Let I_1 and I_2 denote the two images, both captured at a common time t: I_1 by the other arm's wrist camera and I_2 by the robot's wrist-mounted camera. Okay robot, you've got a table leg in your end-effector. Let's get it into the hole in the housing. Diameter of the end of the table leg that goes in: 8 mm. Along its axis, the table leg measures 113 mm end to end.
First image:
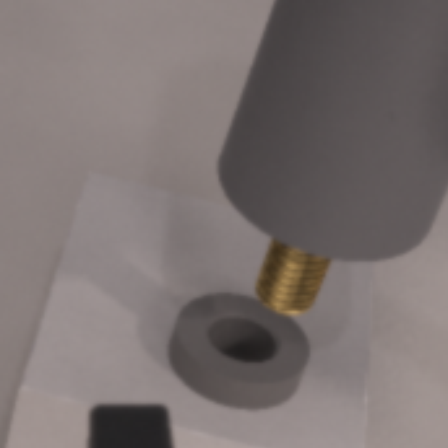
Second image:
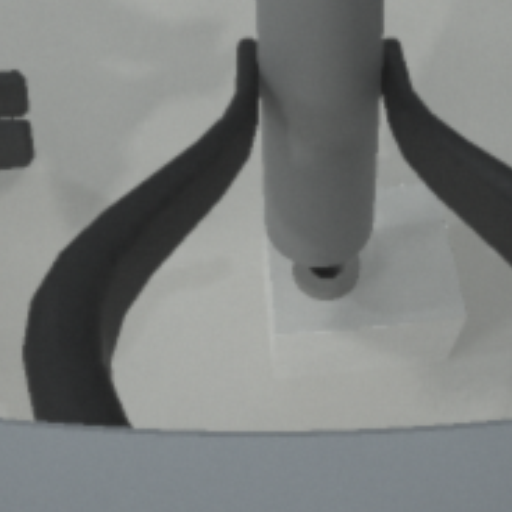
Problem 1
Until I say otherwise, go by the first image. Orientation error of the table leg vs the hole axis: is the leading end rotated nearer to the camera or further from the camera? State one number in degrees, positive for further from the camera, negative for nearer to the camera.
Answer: 3

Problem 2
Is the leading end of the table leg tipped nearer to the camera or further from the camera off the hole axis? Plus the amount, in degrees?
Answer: Further, 3°

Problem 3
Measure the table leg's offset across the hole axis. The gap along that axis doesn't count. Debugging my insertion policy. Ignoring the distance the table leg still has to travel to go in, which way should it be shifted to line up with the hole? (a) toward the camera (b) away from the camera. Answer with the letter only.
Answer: b

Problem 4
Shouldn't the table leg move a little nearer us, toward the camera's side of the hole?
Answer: No
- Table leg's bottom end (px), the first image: x=283, y=294
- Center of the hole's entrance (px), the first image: x=243, y=336
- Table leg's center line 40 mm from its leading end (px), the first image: x=388, y=25
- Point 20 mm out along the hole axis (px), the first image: x=284, y=216
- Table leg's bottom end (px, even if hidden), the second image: x=318, y=253
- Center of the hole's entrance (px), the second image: x=326, y=263
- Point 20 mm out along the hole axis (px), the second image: x=332, y=225
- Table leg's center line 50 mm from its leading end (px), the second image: x=319, y=139
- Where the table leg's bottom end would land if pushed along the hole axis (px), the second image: x=316, y=273
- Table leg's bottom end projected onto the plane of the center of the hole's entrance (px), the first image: x=261, y=356

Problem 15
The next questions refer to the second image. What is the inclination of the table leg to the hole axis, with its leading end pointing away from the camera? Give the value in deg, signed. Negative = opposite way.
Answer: 1
